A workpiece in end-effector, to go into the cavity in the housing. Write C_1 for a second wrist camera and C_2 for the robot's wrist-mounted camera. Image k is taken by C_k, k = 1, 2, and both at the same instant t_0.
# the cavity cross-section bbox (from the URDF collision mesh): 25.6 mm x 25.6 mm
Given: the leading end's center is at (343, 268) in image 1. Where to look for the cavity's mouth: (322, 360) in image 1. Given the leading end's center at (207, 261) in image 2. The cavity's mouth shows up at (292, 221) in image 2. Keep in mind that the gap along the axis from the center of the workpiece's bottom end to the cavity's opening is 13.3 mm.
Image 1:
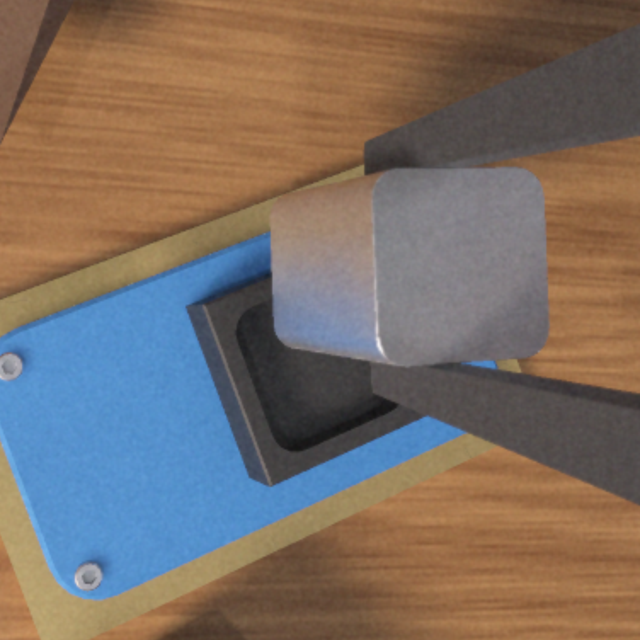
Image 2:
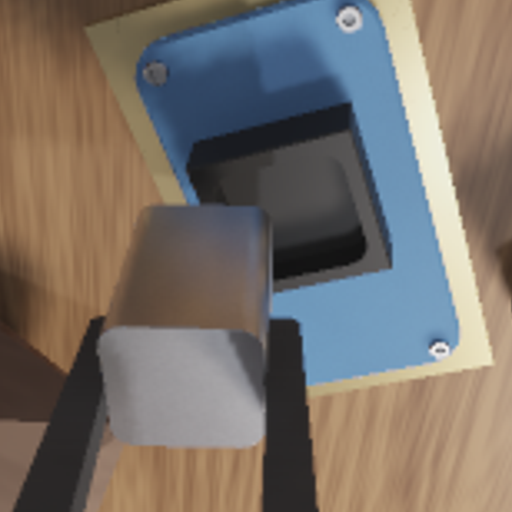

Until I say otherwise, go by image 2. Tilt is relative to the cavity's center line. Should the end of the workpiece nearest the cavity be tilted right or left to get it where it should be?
right
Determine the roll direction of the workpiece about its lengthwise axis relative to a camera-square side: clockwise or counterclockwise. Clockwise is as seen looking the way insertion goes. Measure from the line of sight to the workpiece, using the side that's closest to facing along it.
Counterclockwise
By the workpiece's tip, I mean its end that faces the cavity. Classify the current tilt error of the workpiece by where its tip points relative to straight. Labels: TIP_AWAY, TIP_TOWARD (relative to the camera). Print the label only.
TIP_AWAY
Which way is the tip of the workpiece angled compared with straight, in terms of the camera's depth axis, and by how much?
Away from the camera, 2°
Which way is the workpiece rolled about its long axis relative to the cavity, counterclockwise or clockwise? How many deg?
18 deg clockwise
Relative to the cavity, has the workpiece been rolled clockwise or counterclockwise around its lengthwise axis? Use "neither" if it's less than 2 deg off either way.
Clockwise
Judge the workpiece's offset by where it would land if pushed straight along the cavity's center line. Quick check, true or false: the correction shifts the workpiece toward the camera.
True
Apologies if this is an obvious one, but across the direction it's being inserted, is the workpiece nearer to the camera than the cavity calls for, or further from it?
further
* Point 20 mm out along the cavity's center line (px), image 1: (373, 364)
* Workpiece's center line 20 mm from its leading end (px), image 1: (405, 266)
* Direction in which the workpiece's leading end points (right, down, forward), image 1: [-0.27, 0.02, 0.96]
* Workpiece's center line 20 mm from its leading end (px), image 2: (194, 329)
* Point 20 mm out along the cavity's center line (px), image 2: (284, 283)
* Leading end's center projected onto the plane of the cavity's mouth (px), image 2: (216, 222)
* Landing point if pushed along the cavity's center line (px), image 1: (312, 273)
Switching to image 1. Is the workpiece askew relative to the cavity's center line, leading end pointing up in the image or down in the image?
Up
